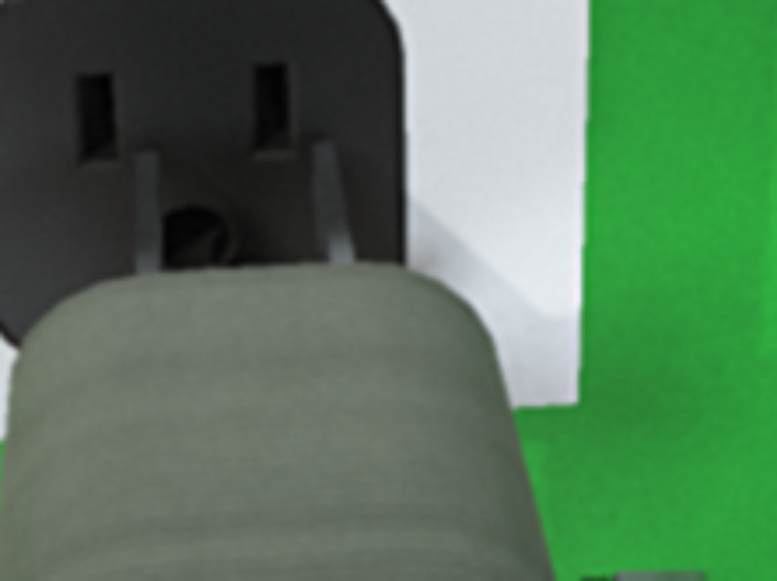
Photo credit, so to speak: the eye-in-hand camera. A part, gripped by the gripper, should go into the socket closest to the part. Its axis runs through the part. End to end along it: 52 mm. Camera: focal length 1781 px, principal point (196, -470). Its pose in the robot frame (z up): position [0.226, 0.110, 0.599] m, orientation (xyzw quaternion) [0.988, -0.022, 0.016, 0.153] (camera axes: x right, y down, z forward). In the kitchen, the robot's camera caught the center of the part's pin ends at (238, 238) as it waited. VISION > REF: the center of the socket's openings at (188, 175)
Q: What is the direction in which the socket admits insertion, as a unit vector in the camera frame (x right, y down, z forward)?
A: [-0.04, -0.30, 0.95]
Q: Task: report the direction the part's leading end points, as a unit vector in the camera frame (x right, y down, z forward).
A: [-0.04, -0.32, 0.95]
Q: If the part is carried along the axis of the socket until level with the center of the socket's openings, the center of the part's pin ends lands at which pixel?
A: (236, 223)
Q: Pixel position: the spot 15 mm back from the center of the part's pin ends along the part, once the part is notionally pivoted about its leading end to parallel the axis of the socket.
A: (252, 394)
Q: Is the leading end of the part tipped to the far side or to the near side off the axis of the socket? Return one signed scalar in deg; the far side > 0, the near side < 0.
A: -1
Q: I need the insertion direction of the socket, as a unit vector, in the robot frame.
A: [0.00, 0.00, -1.00]
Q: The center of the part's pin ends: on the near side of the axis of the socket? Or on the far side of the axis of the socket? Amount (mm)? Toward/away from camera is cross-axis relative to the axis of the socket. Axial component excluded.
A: 4.5 mm to the far side
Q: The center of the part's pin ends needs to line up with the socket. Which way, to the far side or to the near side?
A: Near side
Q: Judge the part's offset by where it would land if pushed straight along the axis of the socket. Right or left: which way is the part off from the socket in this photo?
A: It's off to the right.
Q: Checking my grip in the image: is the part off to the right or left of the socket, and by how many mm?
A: Right, 3.3 mm
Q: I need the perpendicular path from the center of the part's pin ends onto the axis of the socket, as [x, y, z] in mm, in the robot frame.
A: [-3.4, 4.4, 0.0]
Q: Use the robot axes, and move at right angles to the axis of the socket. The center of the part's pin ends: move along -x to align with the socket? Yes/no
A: Yes
